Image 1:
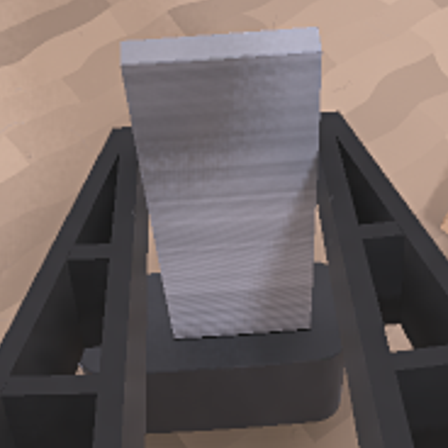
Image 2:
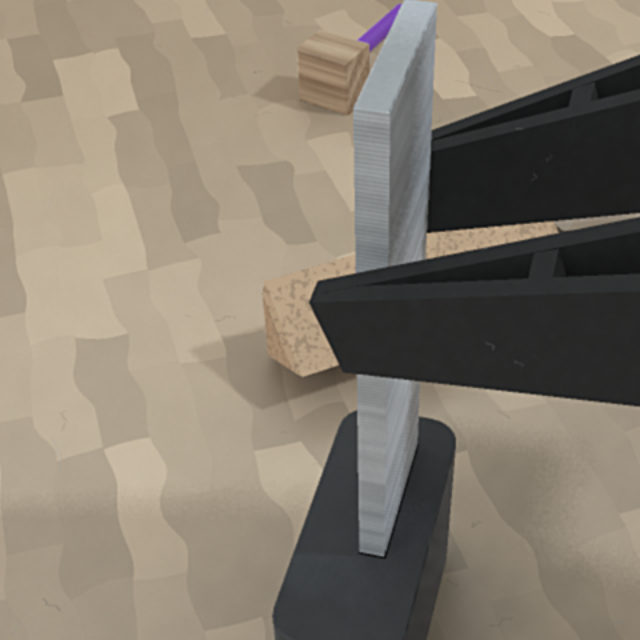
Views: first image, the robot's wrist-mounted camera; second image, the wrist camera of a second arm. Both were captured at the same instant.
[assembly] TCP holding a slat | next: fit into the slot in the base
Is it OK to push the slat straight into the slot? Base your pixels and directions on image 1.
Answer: Yes. It's lined up and straight, so guide it straight in.
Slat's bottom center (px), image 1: [241, 324]
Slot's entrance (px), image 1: [241, 325]
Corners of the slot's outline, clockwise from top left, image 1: [172, 318], [309, 308], [311, 330], [173, 340]
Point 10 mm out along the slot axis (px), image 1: [239, 301]
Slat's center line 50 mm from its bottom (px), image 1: [230, 176]
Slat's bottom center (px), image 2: [389, 495]
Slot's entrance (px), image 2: [389, 496]
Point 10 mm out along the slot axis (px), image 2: [390, 456]
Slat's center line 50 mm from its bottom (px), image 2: [393, 256]
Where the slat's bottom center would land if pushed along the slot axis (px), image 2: [389, 496]
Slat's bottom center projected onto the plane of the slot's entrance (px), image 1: [241, 324]
